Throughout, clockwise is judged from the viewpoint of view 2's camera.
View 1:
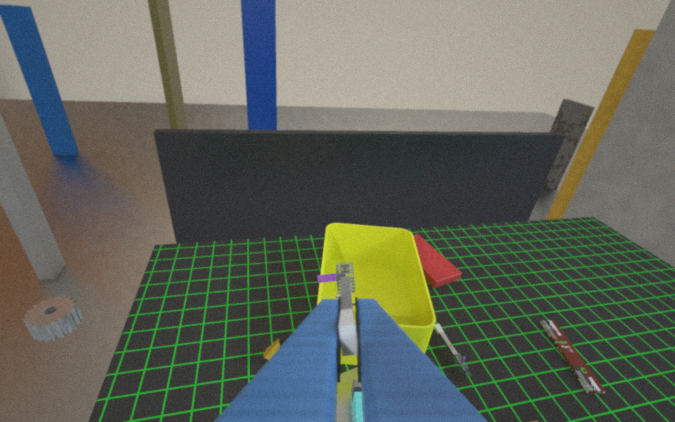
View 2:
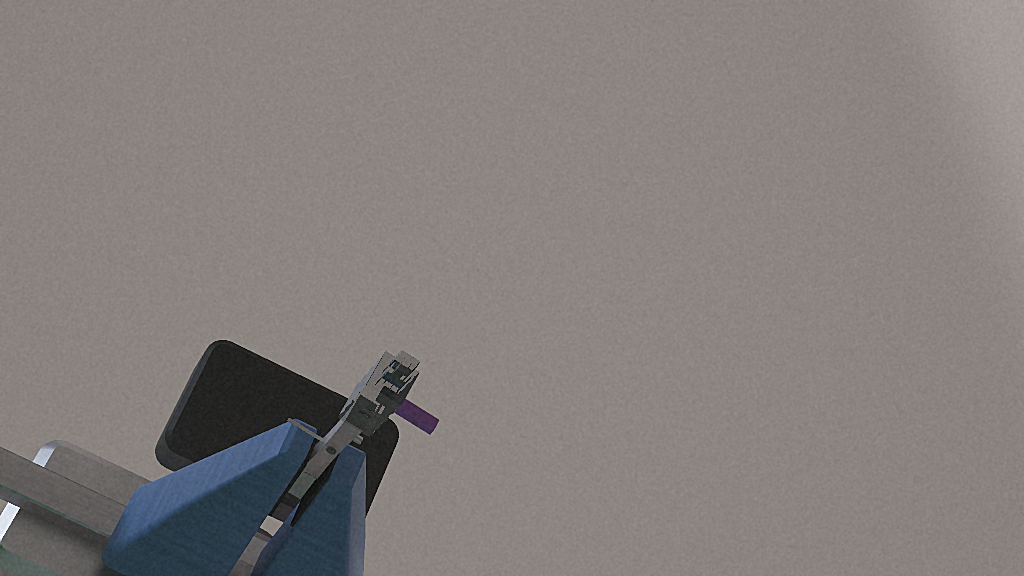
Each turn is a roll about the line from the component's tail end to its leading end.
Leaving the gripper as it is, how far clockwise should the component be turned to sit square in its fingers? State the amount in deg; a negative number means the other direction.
-5
